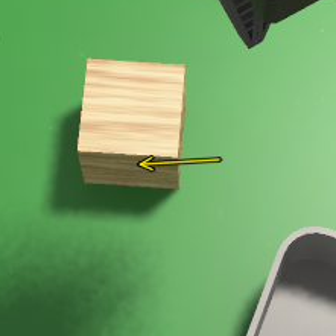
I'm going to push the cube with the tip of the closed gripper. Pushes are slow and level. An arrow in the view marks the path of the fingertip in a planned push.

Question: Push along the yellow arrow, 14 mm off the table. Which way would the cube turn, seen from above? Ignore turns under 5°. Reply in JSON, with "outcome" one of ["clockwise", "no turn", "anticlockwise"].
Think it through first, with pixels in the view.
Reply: The push goes from (219, 159) to (140, 164).
In the view, it goes mostly left.
The center of mass is at (134, 125). Projected to the push's height, it's at (135, 134).
The push's line passes below the center of mass.
Pushing left, below the center of mass, turns it clockwise.
Answer: {"outcome": "clockwise"}
